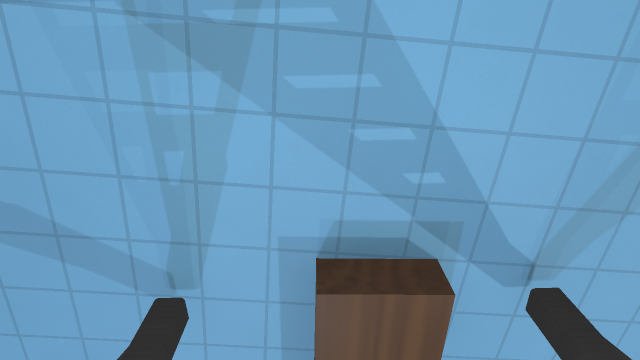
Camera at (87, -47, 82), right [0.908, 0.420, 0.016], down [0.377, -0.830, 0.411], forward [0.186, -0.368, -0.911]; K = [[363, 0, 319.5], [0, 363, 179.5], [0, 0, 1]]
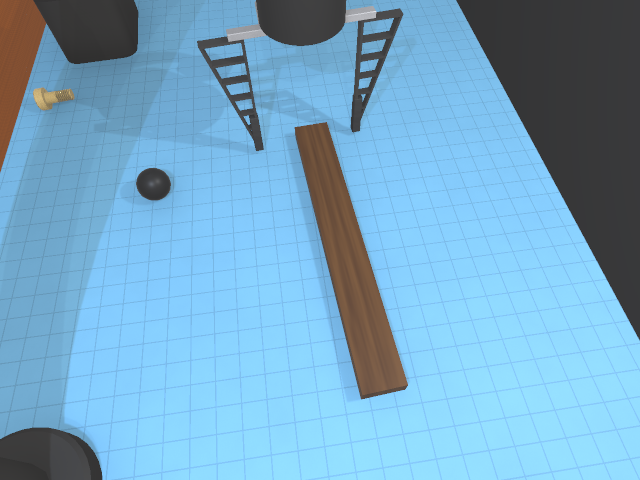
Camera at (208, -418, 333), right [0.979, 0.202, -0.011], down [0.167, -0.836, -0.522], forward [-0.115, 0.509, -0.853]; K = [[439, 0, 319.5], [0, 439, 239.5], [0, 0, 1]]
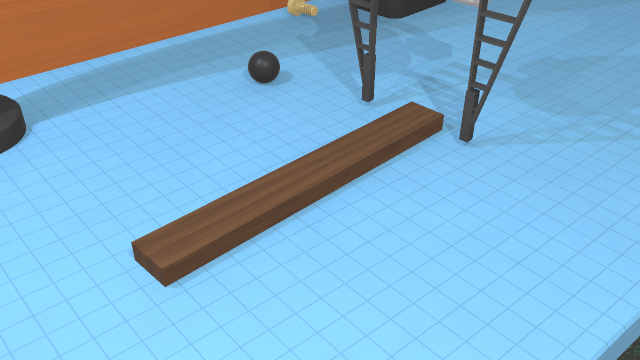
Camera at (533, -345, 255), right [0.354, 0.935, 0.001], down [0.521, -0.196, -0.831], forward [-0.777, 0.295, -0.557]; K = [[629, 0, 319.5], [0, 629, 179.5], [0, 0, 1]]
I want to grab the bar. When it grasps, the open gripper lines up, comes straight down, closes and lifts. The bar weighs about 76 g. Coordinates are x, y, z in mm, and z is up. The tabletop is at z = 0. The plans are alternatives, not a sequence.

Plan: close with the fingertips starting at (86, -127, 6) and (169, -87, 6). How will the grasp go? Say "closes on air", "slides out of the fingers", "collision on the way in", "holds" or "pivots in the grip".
holds

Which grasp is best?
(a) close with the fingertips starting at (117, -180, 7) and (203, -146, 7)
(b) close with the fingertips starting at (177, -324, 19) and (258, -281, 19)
(a)

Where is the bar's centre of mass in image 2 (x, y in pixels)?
(341, 237)

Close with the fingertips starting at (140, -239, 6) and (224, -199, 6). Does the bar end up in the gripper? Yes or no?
Yes

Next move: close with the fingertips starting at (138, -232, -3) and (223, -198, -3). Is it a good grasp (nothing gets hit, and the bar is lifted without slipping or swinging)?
No

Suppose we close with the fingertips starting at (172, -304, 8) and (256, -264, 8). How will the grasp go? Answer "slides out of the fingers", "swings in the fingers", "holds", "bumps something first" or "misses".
holds

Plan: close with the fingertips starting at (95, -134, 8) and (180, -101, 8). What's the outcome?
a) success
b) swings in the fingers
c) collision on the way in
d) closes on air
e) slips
a

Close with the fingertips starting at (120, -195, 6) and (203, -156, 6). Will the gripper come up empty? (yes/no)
no
